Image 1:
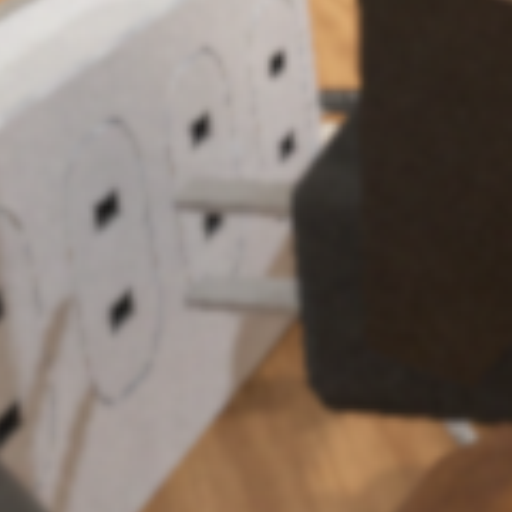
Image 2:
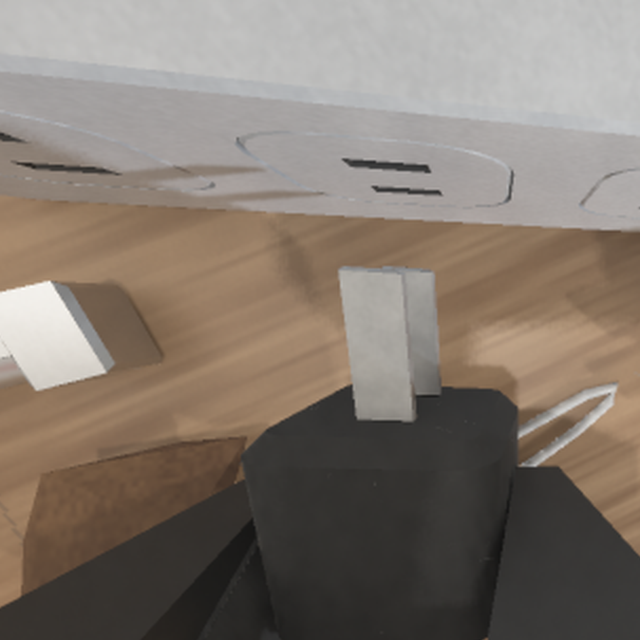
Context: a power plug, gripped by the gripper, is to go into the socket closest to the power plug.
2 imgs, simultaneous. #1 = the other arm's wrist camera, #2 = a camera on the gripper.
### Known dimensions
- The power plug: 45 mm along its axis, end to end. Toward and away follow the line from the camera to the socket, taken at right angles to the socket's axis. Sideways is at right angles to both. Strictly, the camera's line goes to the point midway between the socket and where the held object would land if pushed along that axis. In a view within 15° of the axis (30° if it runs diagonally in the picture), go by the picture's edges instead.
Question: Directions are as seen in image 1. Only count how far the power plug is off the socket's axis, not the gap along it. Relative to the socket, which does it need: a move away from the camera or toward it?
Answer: away

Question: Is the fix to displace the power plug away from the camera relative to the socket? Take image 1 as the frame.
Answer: Yes

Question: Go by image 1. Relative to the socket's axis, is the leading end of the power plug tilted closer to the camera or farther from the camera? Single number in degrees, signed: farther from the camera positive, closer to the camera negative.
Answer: +1

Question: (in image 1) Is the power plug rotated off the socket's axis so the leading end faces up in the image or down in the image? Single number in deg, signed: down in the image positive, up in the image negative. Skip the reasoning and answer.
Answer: -5

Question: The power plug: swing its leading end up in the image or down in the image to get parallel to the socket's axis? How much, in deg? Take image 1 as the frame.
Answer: Down, 5 degrees

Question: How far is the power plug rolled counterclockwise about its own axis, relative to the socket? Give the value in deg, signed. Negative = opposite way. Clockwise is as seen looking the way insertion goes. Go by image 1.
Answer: +8

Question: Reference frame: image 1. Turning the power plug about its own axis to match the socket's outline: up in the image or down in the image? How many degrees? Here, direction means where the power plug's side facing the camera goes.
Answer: Up, 8 degrees
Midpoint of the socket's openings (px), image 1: [114, 261]
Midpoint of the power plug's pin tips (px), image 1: [186, 243]
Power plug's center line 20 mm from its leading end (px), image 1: [350, 253]
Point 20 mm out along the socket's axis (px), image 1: [274, 257]
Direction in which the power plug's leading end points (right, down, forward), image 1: [-0.93, -0.07, 0.36]
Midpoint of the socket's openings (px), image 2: [399, 179]
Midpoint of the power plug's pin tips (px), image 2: [391, 268]
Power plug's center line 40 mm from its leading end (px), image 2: [417, 558]
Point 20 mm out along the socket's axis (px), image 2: [417, 351]
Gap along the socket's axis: 10.0 mm
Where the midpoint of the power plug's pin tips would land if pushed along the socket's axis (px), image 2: [381, 173]
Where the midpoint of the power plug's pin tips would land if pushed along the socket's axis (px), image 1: [107, 245]
